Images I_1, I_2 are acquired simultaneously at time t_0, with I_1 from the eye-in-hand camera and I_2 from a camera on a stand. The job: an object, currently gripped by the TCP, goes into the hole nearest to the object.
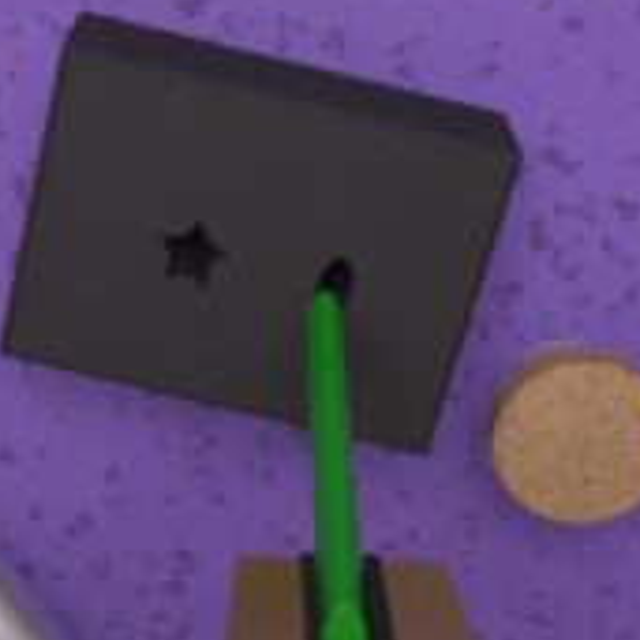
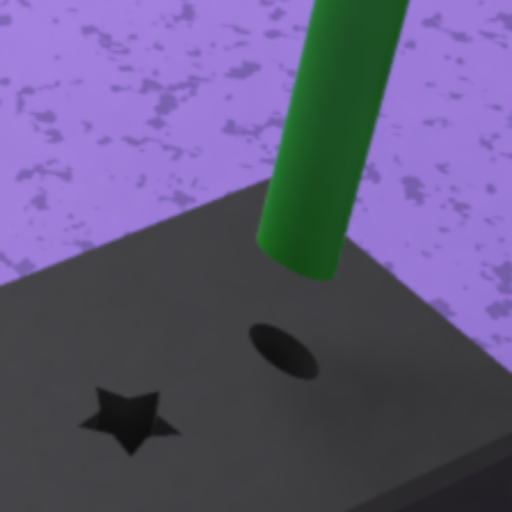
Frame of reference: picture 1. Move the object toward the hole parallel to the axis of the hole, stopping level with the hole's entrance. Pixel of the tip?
(322,286)
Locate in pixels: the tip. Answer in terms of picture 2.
(295,257)
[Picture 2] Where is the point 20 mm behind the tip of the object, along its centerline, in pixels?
(330,119)
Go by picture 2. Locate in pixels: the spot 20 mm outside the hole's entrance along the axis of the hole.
(314,222)
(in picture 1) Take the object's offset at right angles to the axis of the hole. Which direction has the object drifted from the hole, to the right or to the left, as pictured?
It has drifted to the left.
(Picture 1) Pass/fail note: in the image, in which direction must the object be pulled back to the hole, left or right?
Right
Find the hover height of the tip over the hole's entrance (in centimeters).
1.56 cm
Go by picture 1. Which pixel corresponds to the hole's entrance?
(334,289)
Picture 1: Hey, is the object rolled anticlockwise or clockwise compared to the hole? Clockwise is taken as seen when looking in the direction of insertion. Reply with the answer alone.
anticlockwise
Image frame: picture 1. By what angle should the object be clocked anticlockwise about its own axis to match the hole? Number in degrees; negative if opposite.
-13
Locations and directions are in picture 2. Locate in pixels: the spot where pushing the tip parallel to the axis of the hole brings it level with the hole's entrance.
(271,357)
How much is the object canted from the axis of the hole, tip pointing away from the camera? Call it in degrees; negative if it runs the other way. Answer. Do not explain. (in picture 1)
-1
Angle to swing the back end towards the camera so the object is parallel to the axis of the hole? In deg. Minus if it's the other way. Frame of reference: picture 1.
+1
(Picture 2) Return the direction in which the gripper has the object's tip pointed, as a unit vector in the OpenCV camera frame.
[-0.03, 0.72, 0.69]
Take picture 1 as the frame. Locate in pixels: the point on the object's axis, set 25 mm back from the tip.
(328,393)
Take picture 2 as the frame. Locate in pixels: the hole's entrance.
(283,351)
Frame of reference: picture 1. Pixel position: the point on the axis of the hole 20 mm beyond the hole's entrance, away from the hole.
(337,336)
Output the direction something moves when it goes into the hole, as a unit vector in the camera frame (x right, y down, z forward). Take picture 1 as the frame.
[0.06, -0.35, 0.93]
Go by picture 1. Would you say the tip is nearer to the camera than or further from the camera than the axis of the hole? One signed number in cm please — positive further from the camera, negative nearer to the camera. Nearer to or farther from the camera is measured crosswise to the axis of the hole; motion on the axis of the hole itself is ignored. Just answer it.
-0.05
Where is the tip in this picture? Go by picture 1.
(324,323)
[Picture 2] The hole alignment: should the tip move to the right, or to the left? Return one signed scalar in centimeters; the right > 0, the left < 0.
+0.12
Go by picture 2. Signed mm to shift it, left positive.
-1.2 mm
